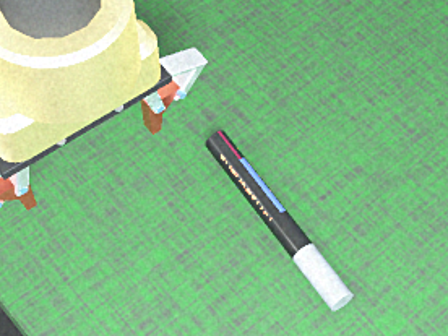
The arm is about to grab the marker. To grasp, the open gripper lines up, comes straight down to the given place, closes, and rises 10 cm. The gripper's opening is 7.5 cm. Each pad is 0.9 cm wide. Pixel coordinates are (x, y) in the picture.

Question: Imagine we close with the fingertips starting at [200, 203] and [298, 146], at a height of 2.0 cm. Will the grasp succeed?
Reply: No
